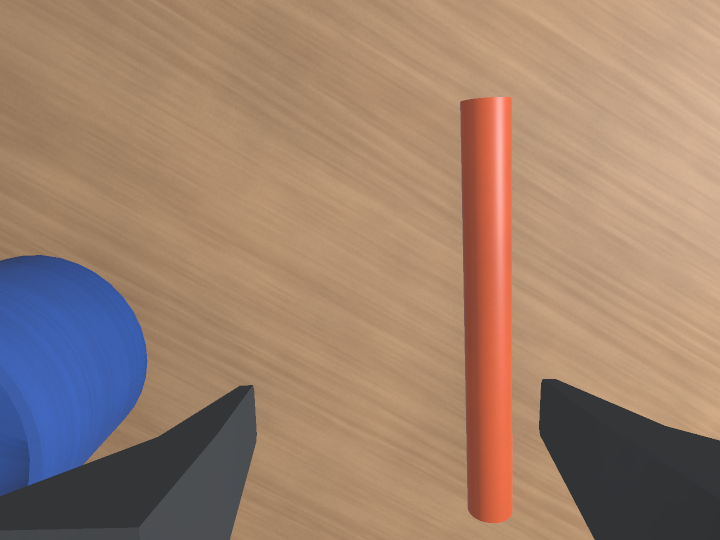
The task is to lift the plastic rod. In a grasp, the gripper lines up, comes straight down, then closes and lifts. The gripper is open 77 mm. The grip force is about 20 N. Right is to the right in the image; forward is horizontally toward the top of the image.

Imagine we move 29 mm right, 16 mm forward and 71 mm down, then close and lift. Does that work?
Yes

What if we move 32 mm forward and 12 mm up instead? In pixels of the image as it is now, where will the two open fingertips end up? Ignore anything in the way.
(241, 307) and (565, 301)

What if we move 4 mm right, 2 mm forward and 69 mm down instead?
(296, 329) and (491, 325)

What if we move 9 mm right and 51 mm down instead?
(304, 349) and (517, 344)
